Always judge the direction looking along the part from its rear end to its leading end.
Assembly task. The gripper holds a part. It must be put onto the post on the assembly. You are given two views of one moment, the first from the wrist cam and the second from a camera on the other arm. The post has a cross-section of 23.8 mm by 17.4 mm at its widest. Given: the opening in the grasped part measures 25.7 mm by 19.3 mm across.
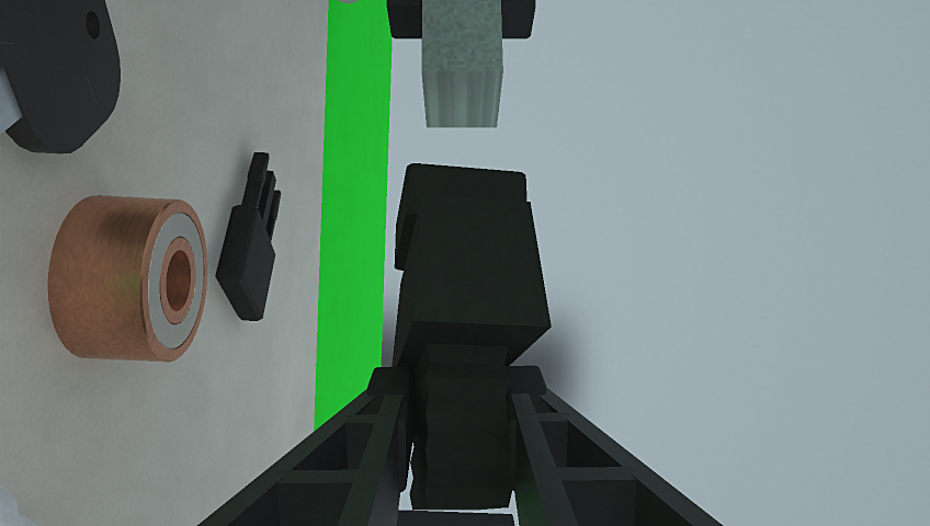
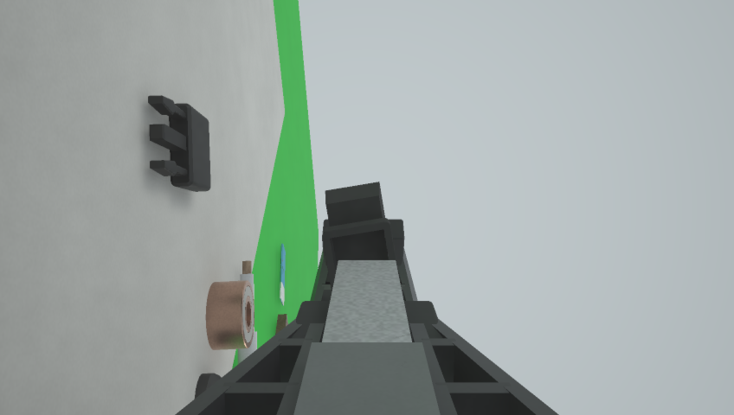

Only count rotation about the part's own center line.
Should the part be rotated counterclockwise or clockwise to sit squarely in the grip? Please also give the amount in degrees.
counterclockwise, 9 deg
